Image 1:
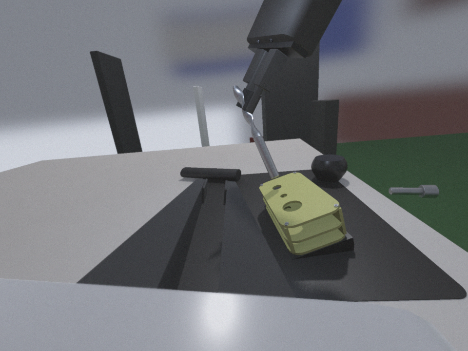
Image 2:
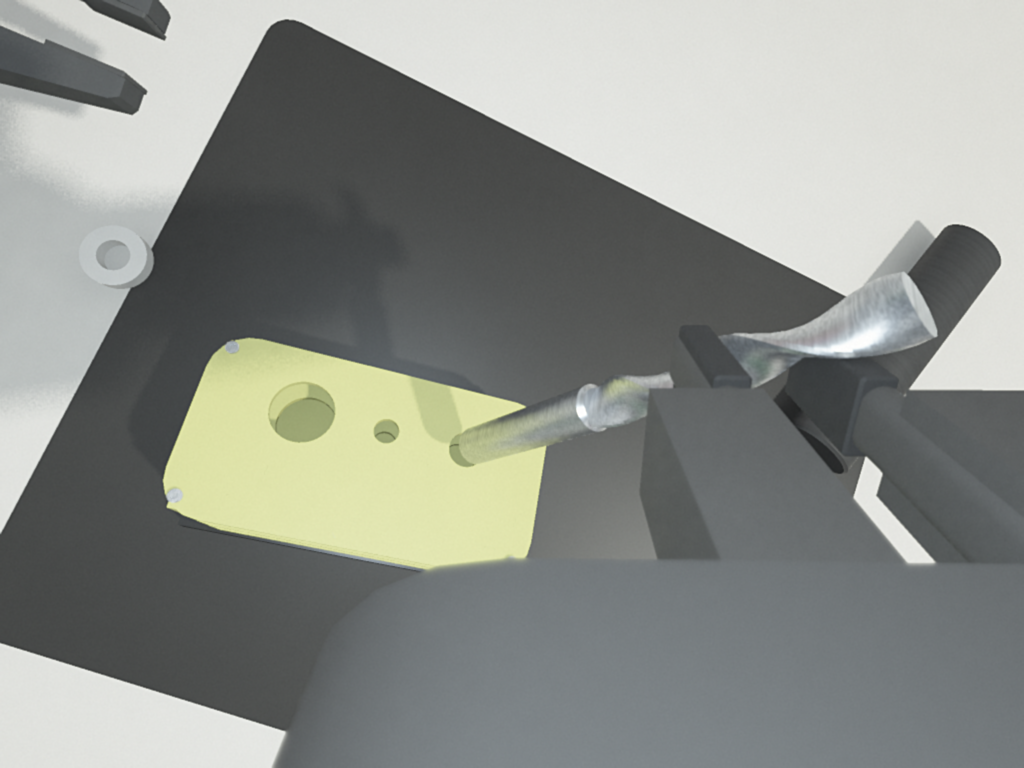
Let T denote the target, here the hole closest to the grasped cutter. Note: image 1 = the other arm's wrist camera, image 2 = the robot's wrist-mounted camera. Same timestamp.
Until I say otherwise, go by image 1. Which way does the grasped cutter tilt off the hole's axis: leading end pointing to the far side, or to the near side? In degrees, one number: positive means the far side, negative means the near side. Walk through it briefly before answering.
If it were straight, the grasped cutter would be seen about 67° from end-on
It's seen about 88° from end-on
Its rear end leans 88 - 67 = 21° to the far side, so its leading end points to the near side
=> -21

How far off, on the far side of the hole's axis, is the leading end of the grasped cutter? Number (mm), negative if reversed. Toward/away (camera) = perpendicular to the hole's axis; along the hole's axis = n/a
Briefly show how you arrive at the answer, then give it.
Image 1: leading end at (275, 177), hole at (276, 187)
Image 2: leading end at (473, 446), hole at (466, 449)
Let g be the gap along the axis, d the offset away from image 1's camera, and s the offset to the right in image 1
s ≈ 1.7 mm
In image 1 it looks 12.6 mm out along the axis: 0.9 g + 0.43 d = 12.6
In image 2 it looks 1.0 mm across the axis (right is positive): 0.96 d + 0.28 s = 1.0
Solving: g = 13.7 mm, d = 0.5 mm
=> 0.5

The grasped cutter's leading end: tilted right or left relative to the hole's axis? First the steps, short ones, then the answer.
Leading end at (275, 177)
50 mm back along its center line: (260, 142)
If it were straight, that would be at (264, 141)
The difference has a component of 4.4 px left
At about 0.8 px/mm, that's 4.4 / 0.8 = 5.5 mm
Its rear end leans asin(5.5 / 50) = 6° that way, so its leading end points right
=> right

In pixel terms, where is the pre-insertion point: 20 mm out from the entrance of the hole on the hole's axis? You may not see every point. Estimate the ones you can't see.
(272, 173)

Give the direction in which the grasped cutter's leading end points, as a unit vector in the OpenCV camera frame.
[0.39, 0.92, -0.04]

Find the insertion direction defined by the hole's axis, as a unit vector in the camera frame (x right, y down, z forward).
[0.33, 0.89, 0.32]

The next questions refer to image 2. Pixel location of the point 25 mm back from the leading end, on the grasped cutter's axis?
(517, 431)

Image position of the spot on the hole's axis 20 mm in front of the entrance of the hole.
(477, 436)

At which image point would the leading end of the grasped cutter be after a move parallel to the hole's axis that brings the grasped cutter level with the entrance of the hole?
(466, 454)

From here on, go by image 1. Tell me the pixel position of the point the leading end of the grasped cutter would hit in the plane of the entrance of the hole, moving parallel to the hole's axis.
(278, 186)

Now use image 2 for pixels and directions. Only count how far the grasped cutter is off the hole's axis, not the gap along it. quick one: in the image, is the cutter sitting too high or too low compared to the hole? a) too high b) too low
b

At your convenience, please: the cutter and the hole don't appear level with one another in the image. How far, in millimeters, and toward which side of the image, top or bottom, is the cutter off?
Toward the bottom, 1.8 mm
